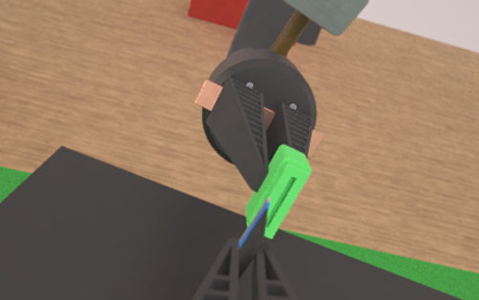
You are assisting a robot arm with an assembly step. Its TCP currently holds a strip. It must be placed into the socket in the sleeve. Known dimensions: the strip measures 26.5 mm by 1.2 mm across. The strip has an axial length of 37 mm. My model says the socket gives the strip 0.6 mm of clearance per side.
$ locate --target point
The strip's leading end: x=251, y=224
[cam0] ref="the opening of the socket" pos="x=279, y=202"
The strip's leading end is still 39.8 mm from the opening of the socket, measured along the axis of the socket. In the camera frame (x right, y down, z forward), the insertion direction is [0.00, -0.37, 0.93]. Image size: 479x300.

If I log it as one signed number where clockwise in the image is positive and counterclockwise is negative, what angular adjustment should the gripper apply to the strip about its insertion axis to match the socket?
-3°
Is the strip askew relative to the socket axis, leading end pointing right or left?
Right
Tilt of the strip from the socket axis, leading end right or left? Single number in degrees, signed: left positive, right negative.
-7
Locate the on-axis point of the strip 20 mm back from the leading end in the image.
x=246, y=249
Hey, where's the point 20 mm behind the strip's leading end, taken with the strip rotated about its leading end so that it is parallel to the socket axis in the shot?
x=254, y=250
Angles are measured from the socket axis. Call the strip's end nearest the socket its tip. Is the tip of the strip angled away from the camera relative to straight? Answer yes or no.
yes
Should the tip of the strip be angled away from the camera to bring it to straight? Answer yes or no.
no
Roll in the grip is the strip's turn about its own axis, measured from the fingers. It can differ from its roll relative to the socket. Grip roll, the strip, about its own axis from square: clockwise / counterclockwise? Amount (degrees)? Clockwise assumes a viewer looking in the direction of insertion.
24 degrees clockwise
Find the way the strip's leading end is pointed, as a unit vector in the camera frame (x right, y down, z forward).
[0.13, -0.35, 0.93]
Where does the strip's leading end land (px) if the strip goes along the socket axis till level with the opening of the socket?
x=247, y=185
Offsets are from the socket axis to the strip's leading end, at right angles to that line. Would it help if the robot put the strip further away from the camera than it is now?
Yes
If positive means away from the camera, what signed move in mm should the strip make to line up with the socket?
+11 mm
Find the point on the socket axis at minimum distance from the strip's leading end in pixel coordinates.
x=289, y=244
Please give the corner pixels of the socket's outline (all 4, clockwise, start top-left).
x=291, y=176, x=296, y=178, x=267, y=228, x=263, y=226
